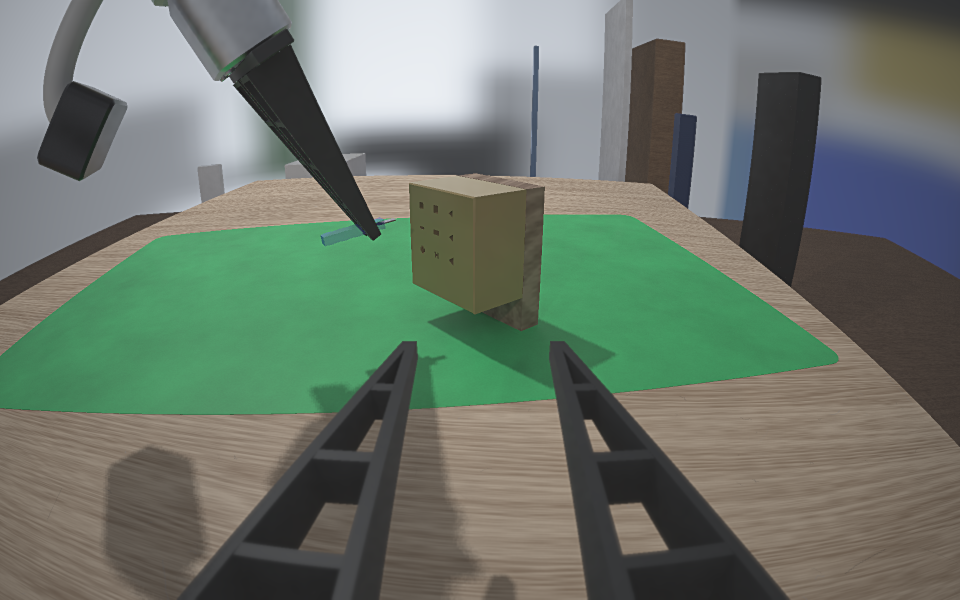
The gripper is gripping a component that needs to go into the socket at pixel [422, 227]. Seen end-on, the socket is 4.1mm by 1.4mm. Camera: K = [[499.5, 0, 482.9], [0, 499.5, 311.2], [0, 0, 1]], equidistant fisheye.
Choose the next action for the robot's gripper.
Tilt the component's rear end 4.3 degrees up in the image and 10.0 degrees closer to the camera, pivoting on its tip. Move the component 7.4 mm down in the image and 2.5 mm farther from the camera. Then push it straight in.
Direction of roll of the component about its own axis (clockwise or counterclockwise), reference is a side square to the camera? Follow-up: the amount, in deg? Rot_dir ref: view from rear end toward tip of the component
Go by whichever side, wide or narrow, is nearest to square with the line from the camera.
Hard to tell from this view: somewhere between 53.0 degrees clockwise and 13.0 degrees counterclockwise. I'd look again from closer, or from another side.
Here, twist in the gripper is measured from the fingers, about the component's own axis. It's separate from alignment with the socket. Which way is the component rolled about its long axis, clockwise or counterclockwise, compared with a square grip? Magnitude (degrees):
Hard to tell from this view: somewhere between 39.0 degrees clockwise and 27.0 degrees counterclockwise. A closer look or another angle would help.
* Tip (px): [394, 219]
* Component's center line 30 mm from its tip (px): [341, 235]
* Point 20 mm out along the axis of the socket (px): [390, 234]
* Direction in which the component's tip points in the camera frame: [0.84, -0.32, 0.44]
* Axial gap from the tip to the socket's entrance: 17.5 mm
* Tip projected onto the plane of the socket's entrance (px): [421, 214]
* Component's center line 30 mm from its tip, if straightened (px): [343, 229]
